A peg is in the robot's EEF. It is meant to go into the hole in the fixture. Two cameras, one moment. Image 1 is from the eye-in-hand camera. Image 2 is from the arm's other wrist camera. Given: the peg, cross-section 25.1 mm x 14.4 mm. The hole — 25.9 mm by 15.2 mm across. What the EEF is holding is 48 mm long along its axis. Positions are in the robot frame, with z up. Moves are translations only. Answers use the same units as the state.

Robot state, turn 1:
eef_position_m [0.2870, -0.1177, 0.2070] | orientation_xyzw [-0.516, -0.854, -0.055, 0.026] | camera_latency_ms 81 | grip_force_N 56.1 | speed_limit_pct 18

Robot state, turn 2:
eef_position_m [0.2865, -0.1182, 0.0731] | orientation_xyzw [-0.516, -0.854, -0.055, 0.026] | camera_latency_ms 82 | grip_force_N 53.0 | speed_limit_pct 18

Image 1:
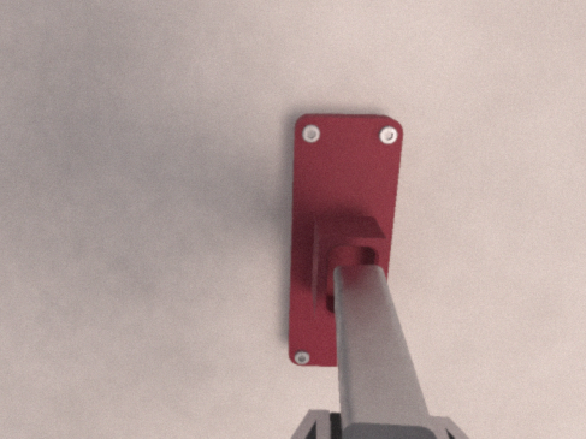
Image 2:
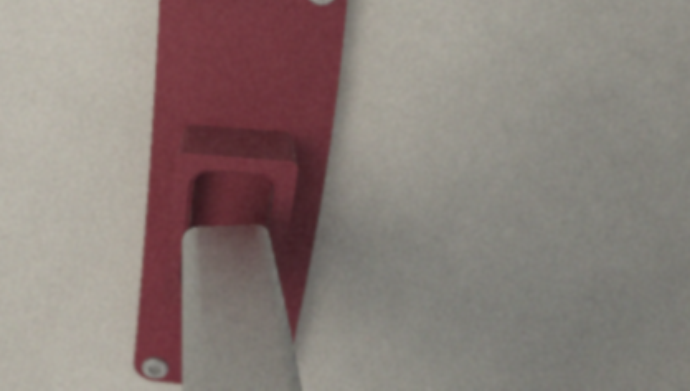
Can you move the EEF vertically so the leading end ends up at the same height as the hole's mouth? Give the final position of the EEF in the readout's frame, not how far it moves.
[0.2865, -0.1182, 0.0594]
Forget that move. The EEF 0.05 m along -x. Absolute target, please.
[0.2365, -0.1182, 0.0731]
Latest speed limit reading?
18%
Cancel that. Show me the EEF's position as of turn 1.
[0.2870, -0.1177, 0.2070]
